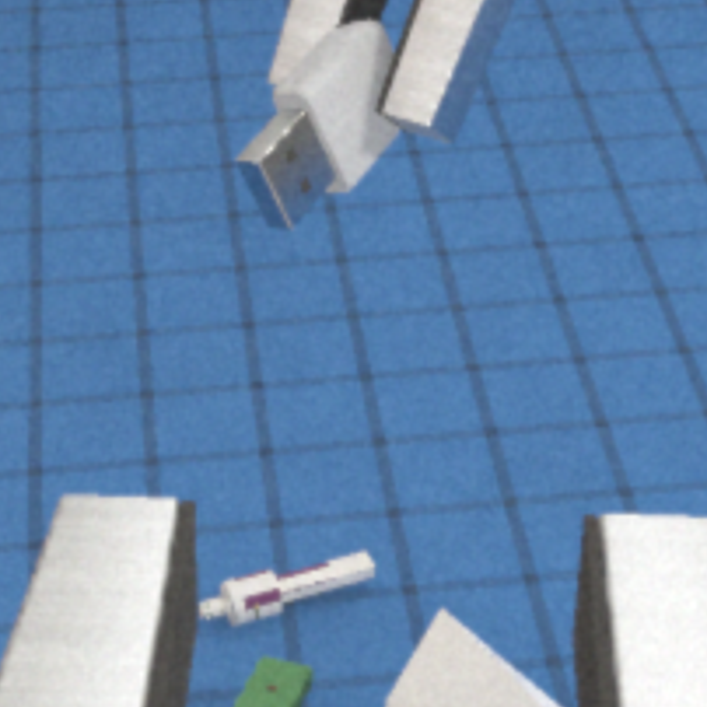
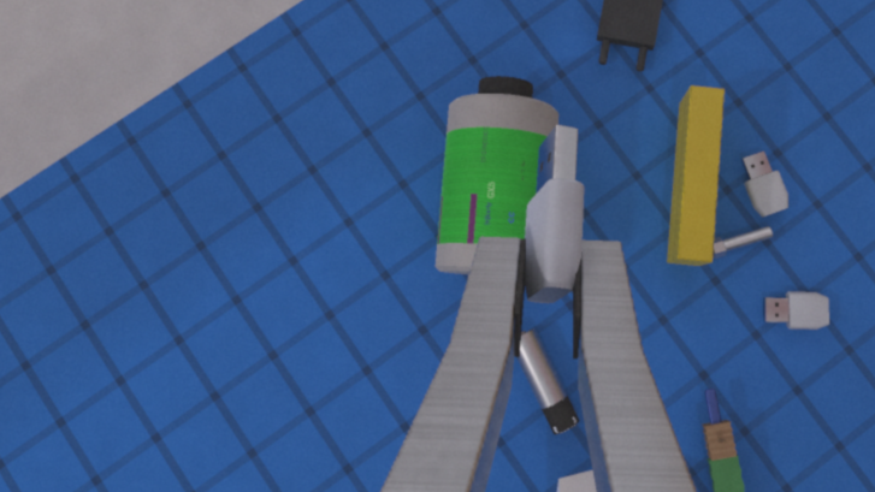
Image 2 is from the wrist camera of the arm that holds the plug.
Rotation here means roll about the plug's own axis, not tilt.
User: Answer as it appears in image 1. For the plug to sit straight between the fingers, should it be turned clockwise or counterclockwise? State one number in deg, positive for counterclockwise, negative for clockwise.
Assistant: -16

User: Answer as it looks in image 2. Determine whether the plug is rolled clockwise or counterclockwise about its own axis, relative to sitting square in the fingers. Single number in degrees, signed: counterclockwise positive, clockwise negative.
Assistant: -16

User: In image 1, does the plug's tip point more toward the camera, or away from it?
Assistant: Toward
